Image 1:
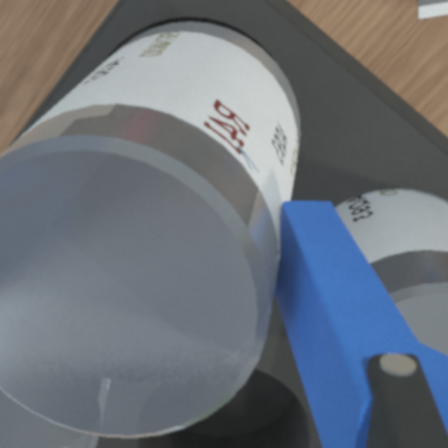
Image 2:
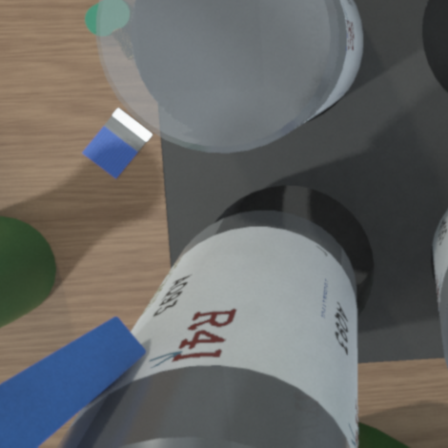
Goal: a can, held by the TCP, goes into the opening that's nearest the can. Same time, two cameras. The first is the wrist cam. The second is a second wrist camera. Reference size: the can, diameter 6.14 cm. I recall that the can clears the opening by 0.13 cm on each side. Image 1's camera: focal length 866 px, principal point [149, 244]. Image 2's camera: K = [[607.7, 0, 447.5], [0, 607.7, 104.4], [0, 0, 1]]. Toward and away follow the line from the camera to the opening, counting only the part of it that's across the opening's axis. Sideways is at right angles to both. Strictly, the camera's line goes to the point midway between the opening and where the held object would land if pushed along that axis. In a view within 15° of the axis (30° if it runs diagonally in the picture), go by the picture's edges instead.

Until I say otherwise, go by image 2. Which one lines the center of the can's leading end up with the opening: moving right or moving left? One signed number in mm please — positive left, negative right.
-2.6
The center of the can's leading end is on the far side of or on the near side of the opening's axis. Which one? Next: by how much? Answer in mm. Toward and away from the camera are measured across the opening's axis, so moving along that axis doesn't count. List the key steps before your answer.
Image 2: leading end at [265, 293], opening at [287, 270]
Image 1: leading end at [192, 128], opening at [188, 121]
Let g be the gap along the axis, d the offset away from image 2's camera, and s the offset to the right in image 2
s ≈ -2.6 mm
In image 2 it looks 10.0 mm out along the axis: 0.39 g + 0.92 d + 0.01 s = 10.0
In image 1 it looks 2.0 mm out along the axis: 0.29 g - 0.88 d + 0.37 s = 2.0
Solving: g = 18.9 mm, d = 2.9 mm
So: far side, 2.9 mm
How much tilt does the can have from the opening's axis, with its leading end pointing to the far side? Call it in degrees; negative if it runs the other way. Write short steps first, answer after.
Leading end at [265, 293]
50 mm back along its center line: [238, 388]
If it were straight, that would be at [218, 370]
The difference has a component of 8.7 px to the far side
At about 3.76 px/mm, that's 8.7 / 3.76 = 2.3 mm
Its rear end leans asin(2.3 / 50) = 3° that way, so its leading end points to the near side
So: -3
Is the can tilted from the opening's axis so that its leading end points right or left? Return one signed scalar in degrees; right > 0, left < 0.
-8
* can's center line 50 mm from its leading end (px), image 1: [158, 190]
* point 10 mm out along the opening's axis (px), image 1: [188, 131]
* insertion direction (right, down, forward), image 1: [0.06, -0.42, 0.91]
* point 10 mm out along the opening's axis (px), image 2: [282, 280]
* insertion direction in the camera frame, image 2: [-0.06, -0.09, 0.99]
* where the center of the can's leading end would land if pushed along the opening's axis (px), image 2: [277, 273]
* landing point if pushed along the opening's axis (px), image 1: [194, 110]
